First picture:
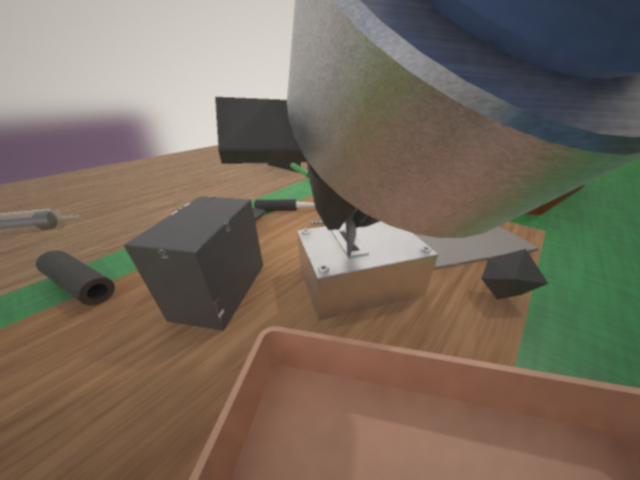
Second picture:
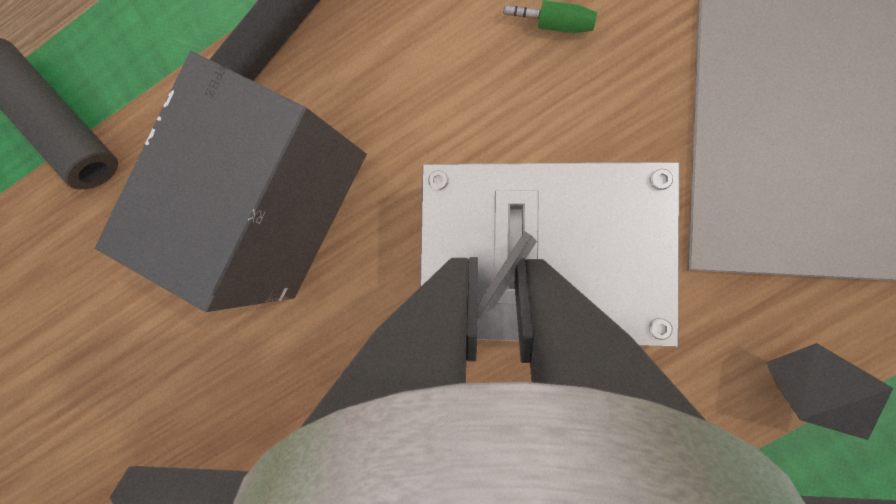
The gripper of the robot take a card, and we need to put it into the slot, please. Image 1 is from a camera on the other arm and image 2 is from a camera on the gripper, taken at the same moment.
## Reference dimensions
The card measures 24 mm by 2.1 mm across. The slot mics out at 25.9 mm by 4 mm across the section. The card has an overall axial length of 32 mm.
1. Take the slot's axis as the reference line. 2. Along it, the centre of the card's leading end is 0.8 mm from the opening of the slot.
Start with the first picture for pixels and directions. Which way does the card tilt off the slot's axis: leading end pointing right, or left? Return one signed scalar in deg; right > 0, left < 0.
+5
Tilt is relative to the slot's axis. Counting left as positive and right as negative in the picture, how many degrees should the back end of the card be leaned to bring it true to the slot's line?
-5°
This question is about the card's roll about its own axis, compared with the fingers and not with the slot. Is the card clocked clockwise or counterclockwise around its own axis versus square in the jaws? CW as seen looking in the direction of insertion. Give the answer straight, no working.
Clockwise
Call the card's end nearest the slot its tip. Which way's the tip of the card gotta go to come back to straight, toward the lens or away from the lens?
Toward
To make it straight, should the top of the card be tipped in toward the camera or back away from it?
It should be tipped 2 degrees back away from the camera.
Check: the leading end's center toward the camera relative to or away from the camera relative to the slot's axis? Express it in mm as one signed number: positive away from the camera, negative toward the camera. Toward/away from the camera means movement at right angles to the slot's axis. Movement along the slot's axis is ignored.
-7.6
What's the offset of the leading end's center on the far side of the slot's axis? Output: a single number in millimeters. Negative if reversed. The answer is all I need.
-7.6
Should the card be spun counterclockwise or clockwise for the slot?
Counterclockwise
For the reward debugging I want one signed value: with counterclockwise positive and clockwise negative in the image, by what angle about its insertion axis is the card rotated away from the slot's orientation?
-32°
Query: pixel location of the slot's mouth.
(348, 240)
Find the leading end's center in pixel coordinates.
(352, 245)
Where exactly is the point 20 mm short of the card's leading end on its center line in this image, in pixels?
(351, 218)
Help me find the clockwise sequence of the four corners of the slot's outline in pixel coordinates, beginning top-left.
(339, 231), (344, 230), (359, 249), (353, 251)
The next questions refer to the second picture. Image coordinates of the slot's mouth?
(516, 247)
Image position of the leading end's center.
(512, 272)
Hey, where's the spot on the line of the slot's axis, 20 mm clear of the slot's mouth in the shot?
(516, 244)
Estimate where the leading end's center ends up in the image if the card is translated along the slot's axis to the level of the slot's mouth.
(512, 272)
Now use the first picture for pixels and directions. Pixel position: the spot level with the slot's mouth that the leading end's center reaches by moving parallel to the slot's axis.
(351, 246)
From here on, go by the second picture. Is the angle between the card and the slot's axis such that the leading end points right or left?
Right
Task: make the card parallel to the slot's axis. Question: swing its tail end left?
No
